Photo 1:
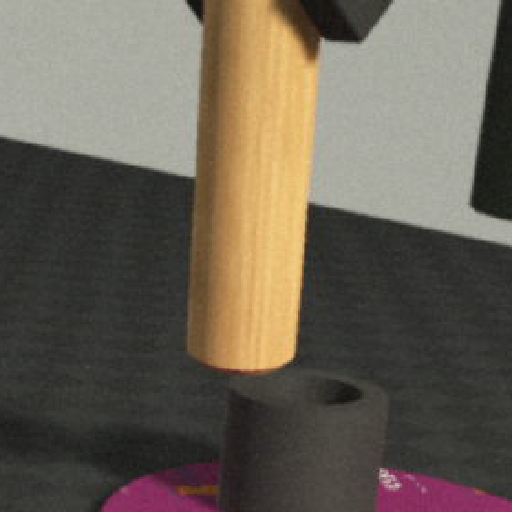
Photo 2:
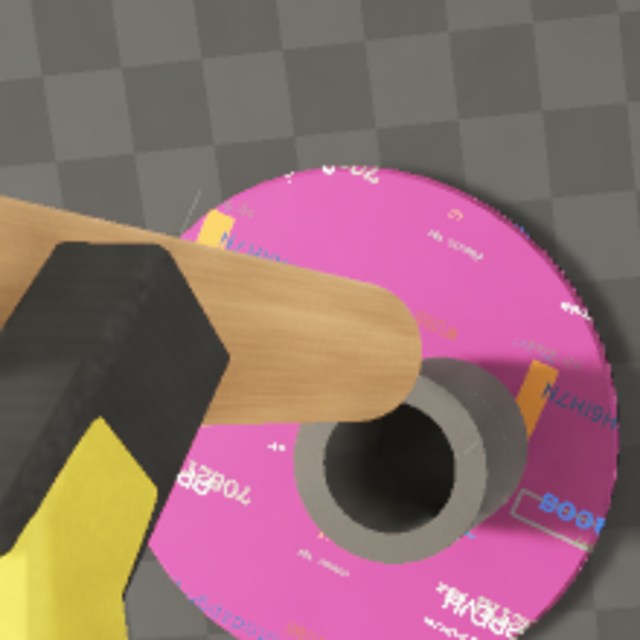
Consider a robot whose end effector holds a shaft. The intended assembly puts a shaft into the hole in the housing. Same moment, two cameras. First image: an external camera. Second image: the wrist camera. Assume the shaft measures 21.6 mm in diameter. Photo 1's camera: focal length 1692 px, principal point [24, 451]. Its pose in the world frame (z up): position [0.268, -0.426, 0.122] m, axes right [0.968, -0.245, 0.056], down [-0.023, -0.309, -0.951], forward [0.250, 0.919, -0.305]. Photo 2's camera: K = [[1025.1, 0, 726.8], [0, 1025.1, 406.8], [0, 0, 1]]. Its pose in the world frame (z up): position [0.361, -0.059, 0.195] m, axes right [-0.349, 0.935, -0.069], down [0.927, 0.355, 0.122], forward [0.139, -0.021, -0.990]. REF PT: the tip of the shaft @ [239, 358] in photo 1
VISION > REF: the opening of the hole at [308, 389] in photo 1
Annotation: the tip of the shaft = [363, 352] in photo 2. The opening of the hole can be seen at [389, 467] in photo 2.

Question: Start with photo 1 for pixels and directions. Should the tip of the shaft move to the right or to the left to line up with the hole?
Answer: Right
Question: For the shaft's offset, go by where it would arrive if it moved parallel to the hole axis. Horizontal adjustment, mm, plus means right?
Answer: 14.4 mm
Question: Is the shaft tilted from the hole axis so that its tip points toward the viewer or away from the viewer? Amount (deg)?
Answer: 8° away
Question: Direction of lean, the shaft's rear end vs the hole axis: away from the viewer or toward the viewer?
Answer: Toward
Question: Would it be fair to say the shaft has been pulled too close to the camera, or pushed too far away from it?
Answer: pulled
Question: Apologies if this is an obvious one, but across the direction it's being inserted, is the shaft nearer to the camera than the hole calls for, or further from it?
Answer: nearer
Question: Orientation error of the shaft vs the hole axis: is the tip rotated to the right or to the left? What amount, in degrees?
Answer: 1° right
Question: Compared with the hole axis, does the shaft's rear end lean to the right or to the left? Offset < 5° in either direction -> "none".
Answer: none
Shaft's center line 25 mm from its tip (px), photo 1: [247, 239]
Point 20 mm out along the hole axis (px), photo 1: [318, 295]
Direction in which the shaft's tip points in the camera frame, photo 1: [-0.01, 0.90, 0.44]
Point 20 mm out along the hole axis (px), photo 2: [336, 491]
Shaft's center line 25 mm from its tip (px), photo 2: [268, 342]
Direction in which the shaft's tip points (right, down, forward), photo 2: [0.15, 0.00, 0.99]
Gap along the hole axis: 8.7 mm
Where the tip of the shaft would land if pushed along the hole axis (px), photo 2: [385, 348]
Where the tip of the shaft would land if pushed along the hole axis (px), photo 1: [235, 399]
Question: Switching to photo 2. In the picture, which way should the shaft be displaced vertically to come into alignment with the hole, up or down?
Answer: Down
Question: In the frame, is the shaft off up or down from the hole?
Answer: up
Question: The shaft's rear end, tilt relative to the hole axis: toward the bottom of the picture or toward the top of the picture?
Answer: Up
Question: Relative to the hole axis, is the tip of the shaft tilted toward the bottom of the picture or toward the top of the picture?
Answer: Down
